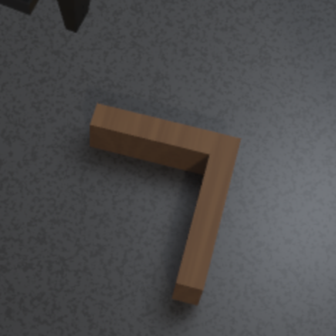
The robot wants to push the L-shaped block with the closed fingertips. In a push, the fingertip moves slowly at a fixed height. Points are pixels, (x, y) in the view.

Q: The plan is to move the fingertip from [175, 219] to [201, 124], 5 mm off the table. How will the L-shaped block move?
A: It slides along with almost no turn.
